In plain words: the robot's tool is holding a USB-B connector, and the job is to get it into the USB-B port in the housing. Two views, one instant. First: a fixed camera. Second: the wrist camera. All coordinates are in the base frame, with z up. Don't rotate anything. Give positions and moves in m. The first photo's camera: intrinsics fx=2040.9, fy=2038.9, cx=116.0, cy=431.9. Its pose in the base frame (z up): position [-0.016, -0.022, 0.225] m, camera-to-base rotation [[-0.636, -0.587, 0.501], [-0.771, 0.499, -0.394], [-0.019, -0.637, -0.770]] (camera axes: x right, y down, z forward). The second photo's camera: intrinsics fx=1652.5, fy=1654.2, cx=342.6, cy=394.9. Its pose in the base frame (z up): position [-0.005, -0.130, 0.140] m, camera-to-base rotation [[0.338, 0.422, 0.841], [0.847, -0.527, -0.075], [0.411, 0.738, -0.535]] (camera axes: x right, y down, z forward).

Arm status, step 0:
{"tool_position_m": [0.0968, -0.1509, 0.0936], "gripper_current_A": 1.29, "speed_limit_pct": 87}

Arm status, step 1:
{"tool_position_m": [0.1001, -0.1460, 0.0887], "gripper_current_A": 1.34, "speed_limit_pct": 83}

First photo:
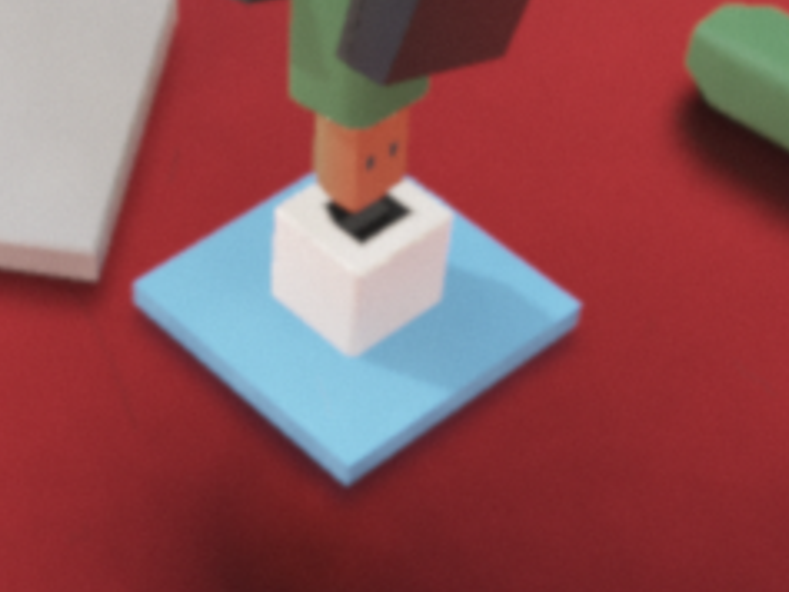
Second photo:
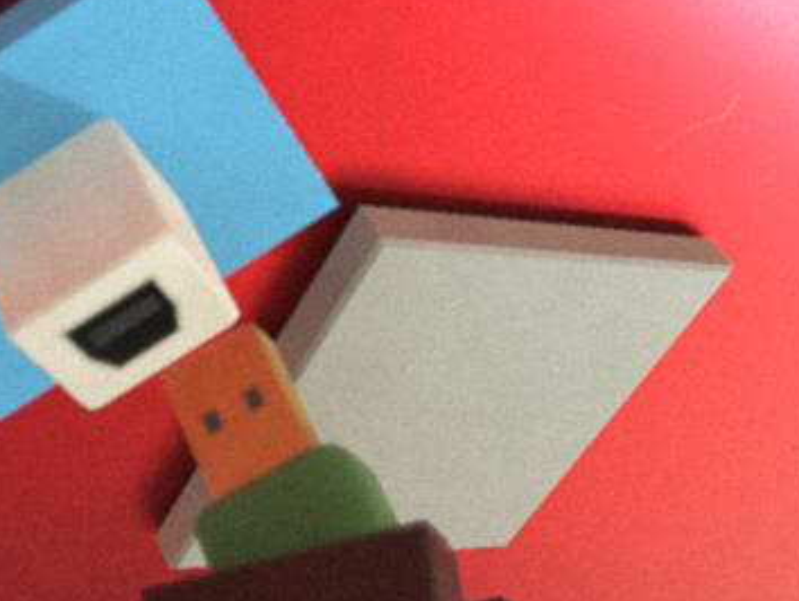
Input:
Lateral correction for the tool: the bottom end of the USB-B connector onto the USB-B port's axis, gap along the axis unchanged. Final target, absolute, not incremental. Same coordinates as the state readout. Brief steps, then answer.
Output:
Now at [0.1001, -0.1460, 0.0887]
Move by [0.0040, -0.0063, 0.0000]
x: 0.1001 + 0.0040 = 0.1041
y: -0.1460 - 0.0063 = -0.1523
z: 0.0887 + 0.0000 = 0.0887
So: [0.1041, -0.1523, 0.0887]
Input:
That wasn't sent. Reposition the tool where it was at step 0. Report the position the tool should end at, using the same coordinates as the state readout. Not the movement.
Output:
[0.0968, -0.1509, 0.0936]
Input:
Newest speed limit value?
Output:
83%
